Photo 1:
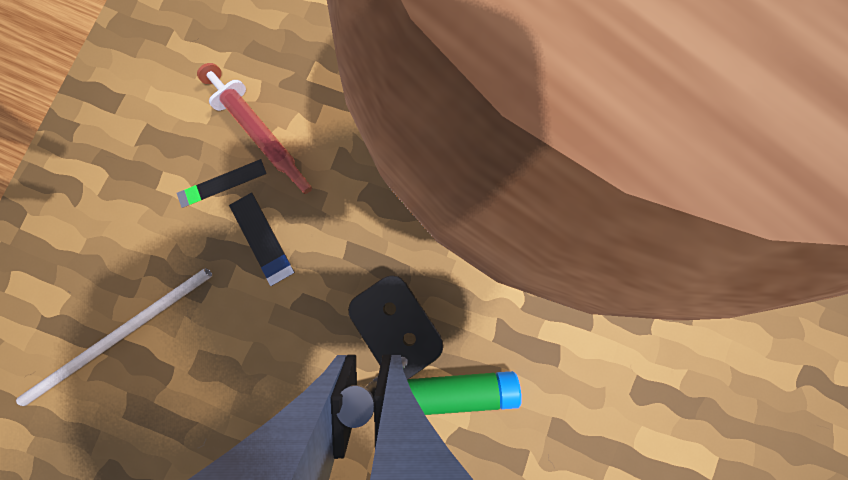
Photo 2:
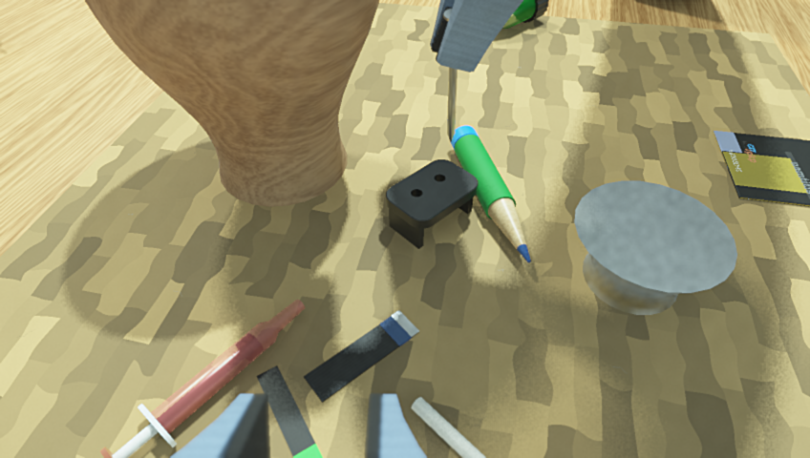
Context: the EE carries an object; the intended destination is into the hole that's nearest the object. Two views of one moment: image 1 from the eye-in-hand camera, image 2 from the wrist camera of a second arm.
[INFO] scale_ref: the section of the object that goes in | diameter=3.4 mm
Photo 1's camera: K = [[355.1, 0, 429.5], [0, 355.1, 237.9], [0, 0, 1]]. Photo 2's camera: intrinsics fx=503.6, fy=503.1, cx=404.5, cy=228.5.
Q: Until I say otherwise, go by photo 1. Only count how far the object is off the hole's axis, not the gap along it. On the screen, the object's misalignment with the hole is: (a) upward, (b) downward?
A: (b) downward
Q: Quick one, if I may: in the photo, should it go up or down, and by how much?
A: Up, 3.8 mm
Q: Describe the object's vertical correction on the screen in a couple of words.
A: Move it up
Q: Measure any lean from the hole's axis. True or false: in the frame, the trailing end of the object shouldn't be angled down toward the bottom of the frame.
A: False
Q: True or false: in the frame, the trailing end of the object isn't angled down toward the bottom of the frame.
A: True
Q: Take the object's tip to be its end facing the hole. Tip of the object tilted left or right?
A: Right
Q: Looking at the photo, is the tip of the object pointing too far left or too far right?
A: It's pointing too far right.
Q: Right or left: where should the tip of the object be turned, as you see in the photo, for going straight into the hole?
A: left
